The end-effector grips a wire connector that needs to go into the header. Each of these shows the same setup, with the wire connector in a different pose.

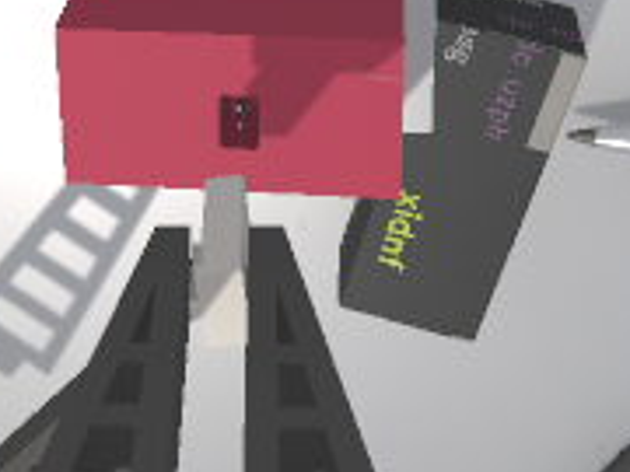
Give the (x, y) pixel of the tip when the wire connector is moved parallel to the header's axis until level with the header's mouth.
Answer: [237, 150]

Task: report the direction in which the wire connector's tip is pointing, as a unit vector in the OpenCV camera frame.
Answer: [0.06, -0.28, 0.96]

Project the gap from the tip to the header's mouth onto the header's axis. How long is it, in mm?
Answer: 12.6 mm

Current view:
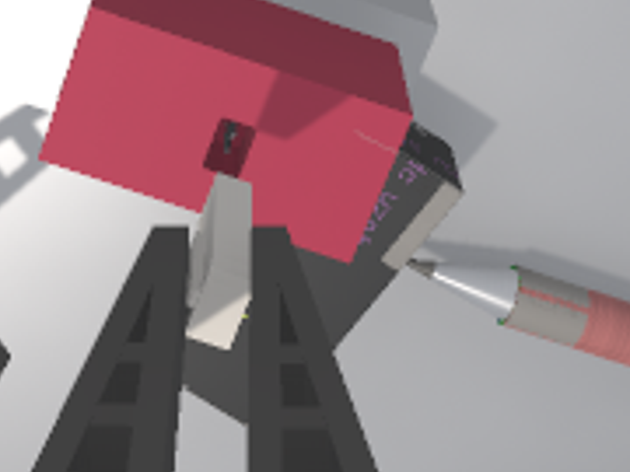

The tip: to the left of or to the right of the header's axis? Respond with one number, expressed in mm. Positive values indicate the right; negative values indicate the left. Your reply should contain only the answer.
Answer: -0.2

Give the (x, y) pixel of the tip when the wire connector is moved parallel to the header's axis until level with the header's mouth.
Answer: [228, 147]

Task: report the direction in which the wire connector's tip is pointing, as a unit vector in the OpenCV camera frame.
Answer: [0.06, -0.28, 0.96]

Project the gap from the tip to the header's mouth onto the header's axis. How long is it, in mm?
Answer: 15.8 mm
